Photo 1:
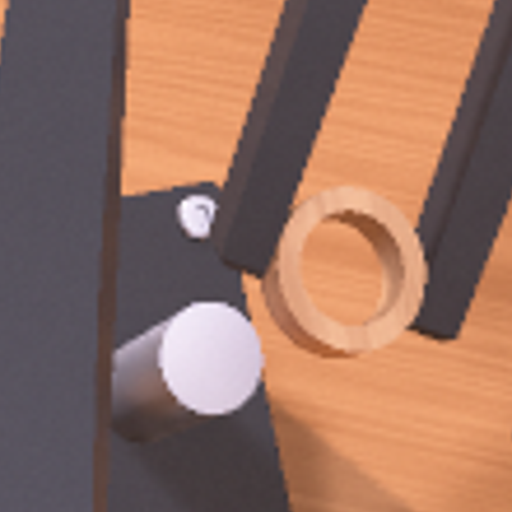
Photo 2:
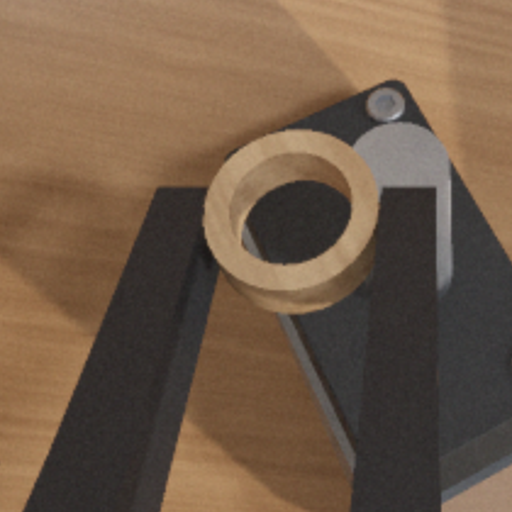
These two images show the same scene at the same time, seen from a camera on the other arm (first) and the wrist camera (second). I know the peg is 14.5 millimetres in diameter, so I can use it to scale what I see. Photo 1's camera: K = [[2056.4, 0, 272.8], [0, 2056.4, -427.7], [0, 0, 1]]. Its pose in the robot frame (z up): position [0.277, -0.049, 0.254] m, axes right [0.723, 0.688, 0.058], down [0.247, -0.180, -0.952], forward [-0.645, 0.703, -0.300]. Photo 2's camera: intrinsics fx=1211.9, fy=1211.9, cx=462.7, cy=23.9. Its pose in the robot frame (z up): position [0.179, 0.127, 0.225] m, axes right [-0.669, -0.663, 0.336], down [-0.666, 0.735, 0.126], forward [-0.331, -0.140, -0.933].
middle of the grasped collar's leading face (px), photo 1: (331, 277)
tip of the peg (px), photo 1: (211, 357)
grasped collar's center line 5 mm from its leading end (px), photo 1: (345, 271)
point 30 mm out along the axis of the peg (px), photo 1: (279, 323)
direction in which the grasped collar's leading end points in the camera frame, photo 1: [-0.33, 0.45, 0.83]
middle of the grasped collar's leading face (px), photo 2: (300, 233)
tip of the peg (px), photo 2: (398, 168)
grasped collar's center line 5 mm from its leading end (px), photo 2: (294, 216)
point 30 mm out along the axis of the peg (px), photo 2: (386, 52)
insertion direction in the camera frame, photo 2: [0.00, 0.56, 0.83]
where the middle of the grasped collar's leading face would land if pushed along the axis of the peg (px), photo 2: (306, 258)
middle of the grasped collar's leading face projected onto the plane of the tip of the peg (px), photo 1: (312, 287)
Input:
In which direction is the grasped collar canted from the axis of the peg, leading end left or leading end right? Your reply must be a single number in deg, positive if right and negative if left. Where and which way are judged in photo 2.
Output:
1.6
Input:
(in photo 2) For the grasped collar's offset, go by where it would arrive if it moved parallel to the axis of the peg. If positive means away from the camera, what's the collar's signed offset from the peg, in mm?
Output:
-11 mm
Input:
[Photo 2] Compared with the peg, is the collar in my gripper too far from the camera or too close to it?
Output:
It's too close to the camera.
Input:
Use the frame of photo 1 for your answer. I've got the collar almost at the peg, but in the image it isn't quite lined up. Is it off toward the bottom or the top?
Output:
top
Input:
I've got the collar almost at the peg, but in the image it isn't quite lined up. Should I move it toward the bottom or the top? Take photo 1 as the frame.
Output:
bottom
